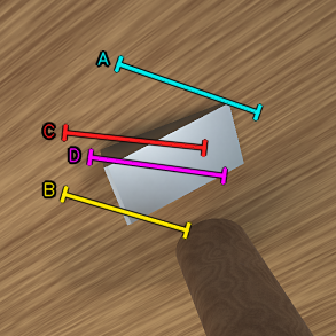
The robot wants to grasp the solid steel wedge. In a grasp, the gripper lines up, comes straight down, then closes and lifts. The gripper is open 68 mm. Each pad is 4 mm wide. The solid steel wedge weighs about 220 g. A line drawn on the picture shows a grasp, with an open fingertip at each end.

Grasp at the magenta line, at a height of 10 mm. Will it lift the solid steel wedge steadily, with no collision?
No.
